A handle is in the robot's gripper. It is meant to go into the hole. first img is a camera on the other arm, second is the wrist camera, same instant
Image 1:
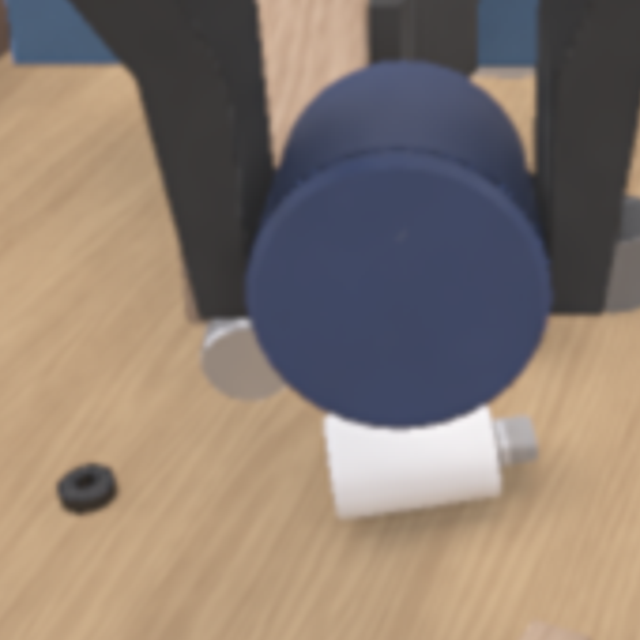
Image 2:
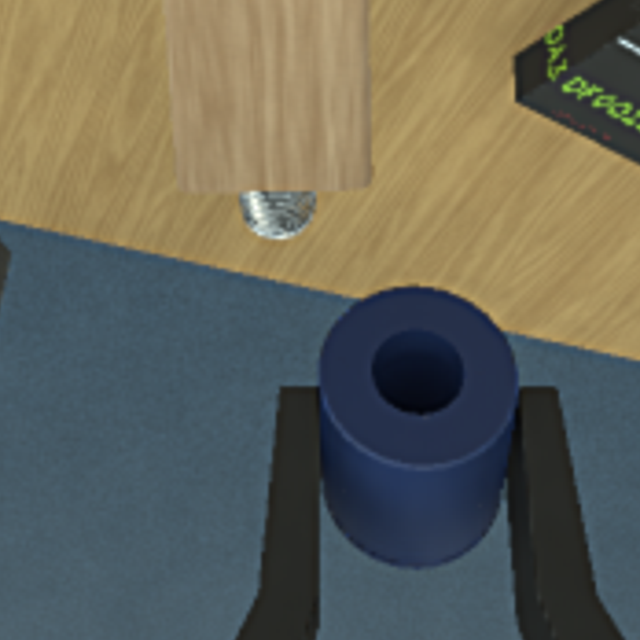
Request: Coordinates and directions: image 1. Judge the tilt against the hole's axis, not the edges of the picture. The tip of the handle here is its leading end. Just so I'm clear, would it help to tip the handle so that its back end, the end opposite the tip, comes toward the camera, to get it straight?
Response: No
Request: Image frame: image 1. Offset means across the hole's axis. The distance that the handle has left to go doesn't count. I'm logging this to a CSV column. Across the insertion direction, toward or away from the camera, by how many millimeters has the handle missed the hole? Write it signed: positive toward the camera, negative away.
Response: -24.1
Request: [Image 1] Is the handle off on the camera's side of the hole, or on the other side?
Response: the other side
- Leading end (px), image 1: (246, 365)
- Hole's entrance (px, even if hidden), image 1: (404, 181)
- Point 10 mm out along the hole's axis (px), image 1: (405, 147)
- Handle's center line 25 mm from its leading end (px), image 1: (272, 241)
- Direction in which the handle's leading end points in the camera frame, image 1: [-0.03, 0.54, -0.84]
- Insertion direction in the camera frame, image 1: [-0.02, 0.42, -0.91]
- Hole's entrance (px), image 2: (418, 371)
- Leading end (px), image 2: (278, 205)
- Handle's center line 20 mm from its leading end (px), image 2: (274, 121)
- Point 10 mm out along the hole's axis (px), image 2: (420, 324)
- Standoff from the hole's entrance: 3.4 mm
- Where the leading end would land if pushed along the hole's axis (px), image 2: (279, 221)
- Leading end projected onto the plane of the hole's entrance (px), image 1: (242, 381)
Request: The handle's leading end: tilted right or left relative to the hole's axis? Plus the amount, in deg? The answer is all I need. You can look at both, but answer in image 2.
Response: 1 degree left
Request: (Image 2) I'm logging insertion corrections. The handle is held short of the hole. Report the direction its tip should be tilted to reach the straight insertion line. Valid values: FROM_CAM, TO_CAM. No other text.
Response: TO_CAM
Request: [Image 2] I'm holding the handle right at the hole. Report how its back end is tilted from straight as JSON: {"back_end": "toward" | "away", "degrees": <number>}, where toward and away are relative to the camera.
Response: {"back_end": "toward", "degrees": 8}
